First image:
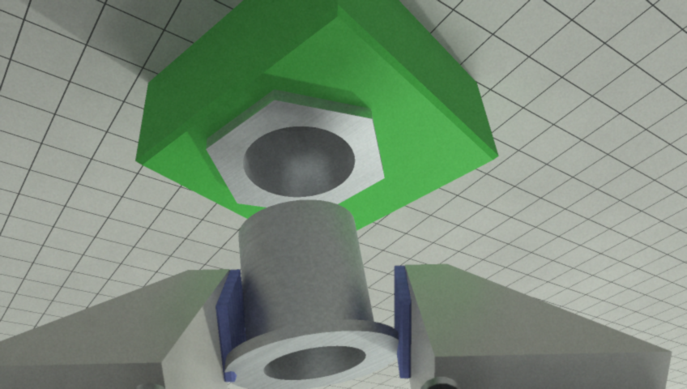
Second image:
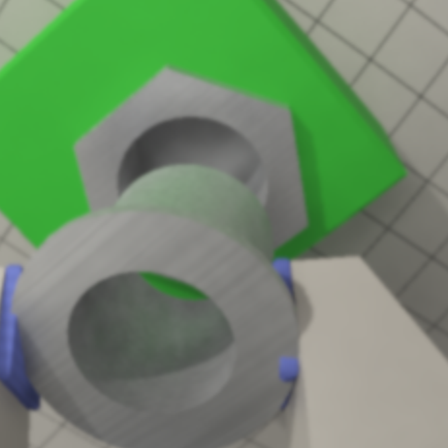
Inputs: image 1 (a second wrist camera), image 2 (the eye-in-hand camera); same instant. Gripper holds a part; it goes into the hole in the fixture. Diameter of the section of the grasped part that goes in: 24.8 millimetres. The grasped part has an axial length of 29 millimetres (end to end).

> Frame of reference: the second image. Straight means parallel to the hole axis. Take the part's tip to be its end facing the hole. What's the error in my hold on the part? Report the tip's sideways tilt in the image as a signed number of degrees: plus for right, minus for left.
5.3°
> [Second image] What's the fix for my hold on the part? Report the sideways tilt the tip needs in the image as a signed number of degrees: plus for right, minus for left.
-5.3°
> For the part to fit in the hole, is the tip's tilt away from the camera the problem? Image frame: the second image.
Yes
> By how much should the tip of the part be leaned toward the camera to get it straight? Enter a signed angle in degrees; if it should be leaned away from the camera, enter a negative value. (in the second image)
3.2°
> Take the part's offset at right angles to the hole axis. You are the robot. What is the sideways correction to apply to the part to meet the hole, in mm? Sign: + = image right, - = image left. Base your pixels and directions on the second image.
-1.1 mm
